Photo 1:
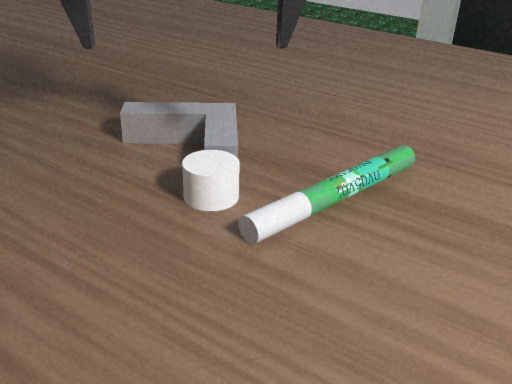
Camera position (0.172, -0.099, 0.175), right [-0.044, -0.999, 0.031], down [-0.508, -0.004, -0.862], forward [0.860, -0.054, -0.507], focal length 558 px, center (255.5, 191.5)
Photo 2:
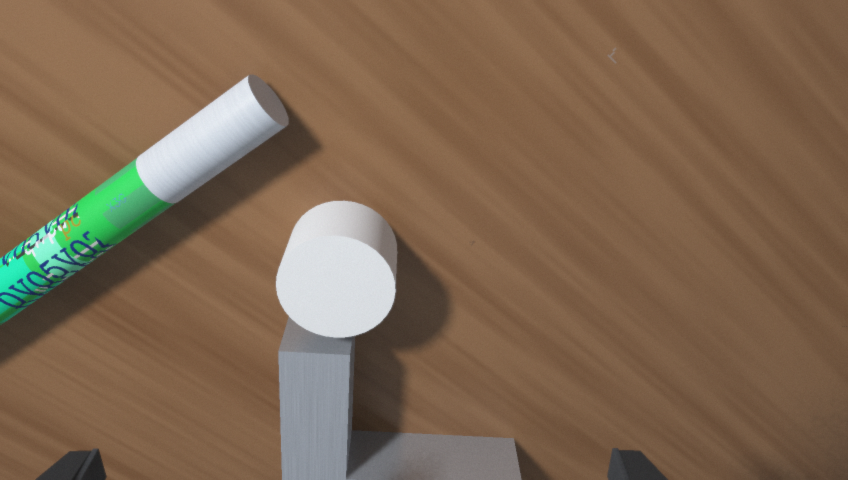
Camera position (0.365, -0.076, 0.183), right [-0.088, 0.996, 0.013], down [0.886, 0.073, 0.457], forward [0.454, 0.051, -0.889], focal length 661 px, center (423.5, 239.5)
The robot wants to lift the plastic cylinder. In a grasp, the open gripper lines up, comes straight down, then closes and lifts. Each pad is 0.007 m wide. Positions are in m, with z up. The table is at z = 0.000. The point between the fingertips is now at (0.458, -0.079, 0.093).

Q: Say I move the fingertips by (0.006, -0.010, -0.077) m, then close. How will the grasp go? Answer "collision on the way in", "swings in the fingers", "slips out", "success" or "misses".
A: success

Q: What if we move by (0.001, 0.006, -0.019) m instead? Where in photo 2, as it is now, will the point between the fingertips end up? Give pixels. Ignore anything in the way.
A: (393, 401)

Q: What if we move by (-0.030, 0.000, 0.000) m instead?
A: (365, 329)
